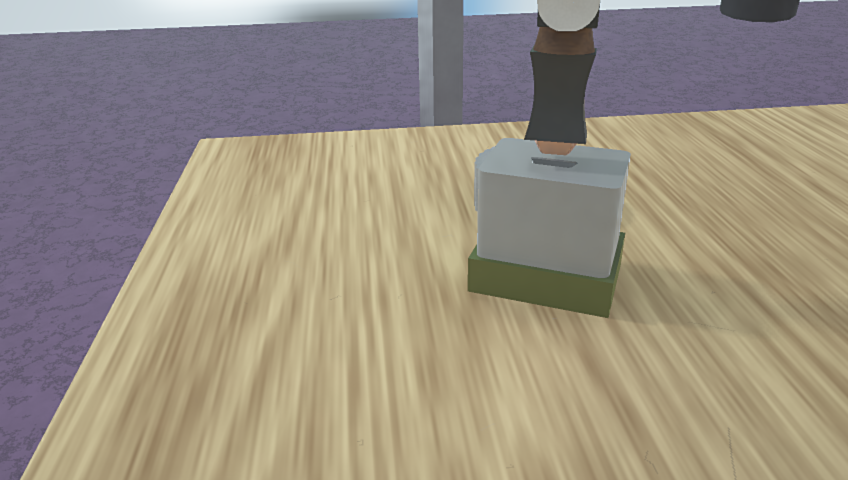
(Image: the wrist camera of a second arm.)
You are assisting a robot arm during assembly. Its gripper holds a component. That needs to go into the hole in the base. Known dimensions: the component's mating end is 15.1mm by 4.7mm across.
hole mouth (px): (553, 162)
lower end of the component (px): (554, 153)
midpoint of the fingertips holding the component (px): (568, 20)
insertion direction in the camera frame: [0.02, 0.87, 0.49]
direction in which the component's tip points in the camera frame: [0.00, 0.90, 0.43]
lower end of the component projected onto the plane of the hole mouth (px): (553, 162)

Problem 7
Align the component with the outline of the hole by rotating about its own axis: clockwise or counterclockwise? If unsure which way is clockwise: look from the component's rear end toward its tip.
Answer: clockwise

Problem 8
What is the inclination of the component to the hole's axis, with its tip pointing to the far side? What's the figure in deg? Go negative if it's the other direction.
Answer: -4
